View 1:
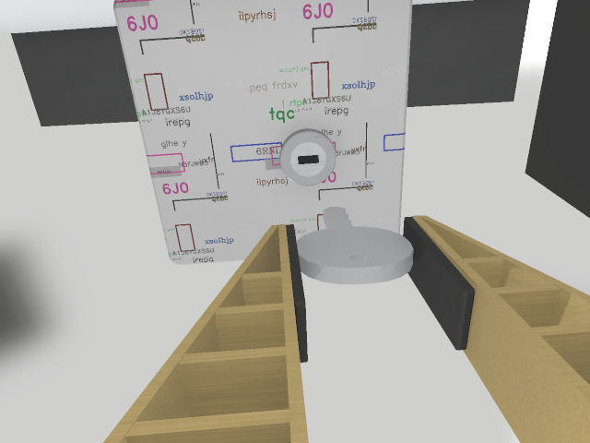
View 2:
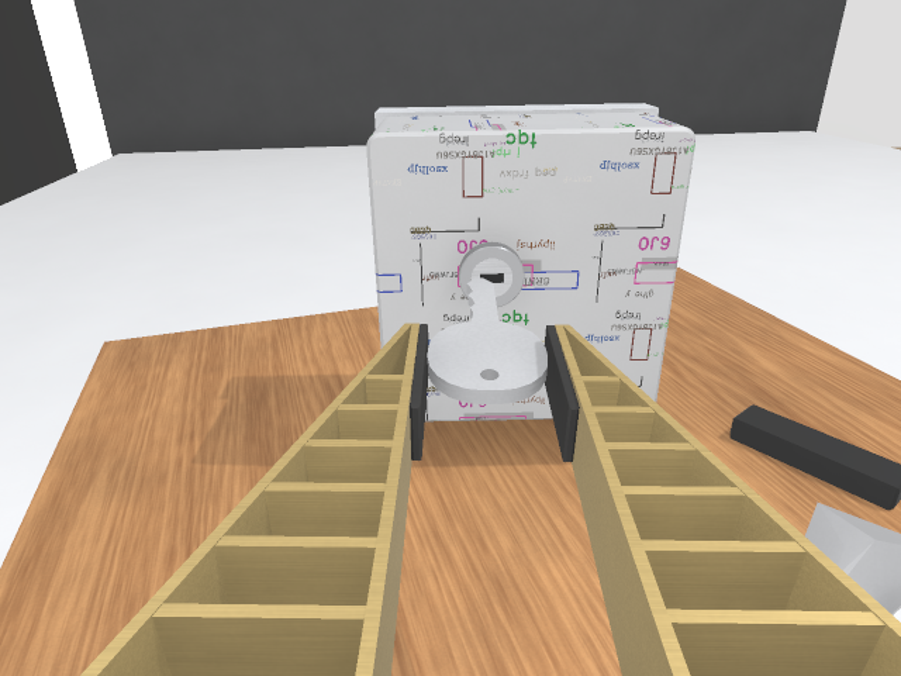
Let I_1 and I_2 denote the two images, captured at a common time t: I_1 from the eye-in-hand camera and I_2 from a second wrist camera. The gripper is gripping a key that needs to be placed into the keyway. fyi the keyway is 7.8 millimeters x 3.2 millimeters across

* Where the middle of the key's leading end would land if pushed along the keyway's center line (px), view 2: (474, 251)
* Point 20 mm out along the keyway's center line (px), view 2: (496, 302)
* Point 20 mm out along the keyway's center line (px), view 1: (312, 176)
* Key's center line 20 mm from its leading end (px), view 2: (483, 321)
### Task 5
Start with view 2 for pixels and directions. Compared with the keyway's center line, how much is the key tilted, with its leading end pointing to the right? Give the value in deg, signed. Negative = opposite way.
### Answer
+1
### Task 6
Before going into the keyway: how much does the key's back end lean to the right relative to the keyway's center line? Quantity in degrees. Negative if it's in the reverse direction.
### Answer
-1
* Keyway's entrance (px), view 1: (308, 159)
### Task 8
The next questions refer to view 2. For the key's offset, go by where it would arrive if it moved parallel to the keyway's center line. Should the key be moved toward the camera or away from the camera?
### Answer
away from the camera
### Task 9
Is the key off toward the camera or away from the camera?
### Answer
toward the camera
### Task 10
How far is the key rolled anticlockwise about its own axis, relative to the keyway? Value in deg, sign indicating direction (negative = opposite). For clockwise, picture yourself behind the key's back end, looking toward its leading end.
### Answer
-1
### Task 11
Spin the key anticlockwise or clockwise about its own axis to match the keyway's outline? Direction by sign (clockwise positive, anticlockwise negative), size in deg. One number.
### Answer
-1
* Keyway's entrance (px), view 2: (491, 278)
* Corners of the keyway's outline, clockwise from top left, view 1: (297, 156), (318, 154), (318, 162), (298, 164)
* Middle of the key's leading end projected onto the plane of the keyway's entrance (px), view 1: (324, 181)
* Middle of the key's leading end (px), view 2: (479, 282)
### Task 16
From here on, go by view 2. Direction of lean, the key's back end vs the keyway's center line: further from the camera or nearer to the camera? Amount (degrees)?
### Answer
8 degrees further
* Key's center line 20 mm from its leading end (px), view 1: (342, 230)
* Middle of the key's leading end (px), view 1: (333, 210)
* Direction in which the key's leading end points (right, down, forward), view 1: [-0.03, -0.29, 0.96]
